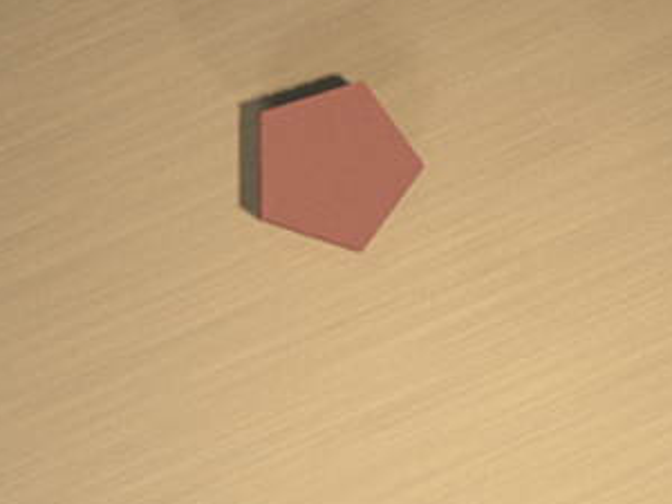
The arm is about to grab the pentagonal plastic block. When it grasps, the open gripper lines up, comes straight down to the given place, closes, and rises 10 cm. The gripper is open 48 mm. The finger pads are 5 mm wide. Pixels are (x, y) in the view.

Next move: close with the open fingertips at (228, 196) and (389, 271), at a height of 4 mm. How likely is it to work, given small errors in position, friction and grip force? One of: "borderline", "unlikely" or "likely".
borderline
